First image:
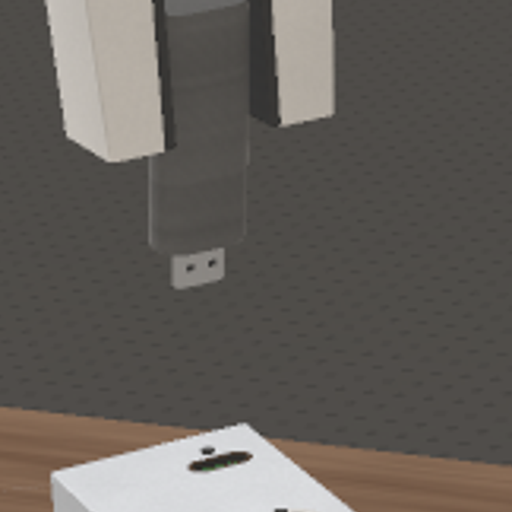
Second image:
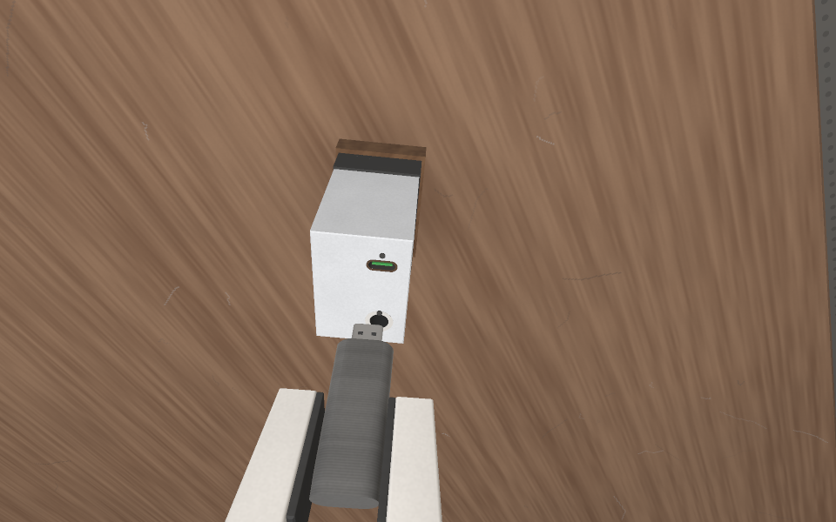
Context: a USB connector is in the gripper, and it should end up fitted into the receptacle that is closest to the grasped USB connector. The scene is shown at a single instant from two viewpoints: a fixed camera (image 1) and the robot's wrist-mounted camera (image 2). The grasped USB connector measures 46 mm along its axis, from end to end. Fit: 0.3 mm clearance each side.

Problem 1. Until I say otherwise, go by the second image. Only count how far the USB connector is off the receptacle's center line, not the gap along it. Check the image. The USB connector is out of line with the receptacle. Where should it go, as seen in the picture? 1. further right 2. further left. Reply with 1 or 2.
1

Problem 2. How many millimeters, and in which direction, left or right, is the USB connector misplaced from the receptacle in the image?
0.9 mm, left

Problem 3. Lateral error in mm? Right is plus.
-0.9 mm

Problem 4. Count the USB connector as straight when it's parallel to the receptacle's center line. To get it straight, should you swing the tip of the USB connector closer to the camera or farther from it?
farther

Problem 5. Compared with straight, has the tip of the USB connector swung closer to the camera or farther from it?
closer

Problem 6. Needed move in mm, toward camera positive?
-1.1 mm

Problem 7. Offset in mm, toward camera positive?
1.1 mm
